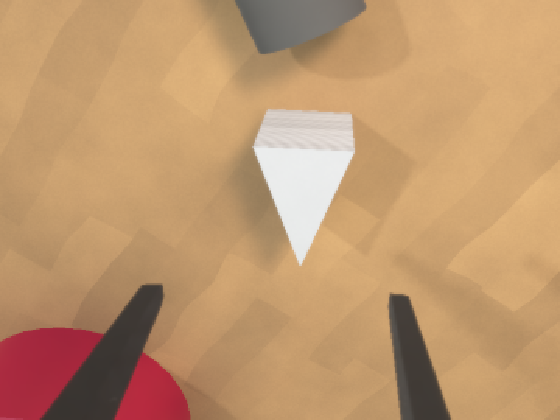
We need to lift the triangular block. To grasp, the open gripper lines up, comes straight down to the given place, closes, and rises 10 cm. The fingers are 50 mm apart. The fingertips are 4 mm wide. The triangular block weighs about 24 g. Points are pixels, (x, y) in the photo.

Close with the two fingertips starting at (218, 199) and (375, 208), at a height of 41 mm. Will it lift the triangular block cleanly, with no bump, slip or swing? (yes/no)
no
